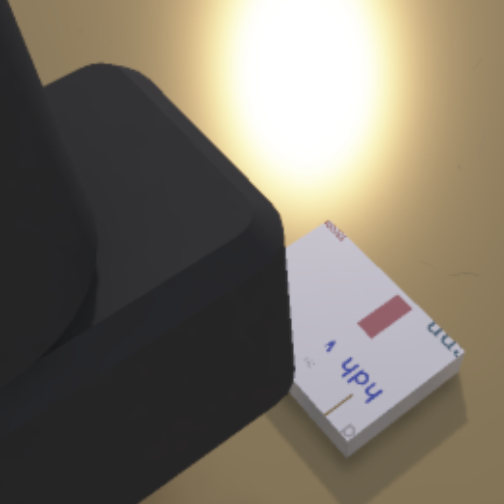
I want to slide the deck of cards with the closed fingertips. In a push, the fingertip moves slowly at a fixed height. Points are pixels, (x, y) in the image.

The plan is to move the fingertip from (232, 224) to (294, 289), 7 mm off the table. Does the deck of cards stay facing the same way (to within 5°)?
Yes.
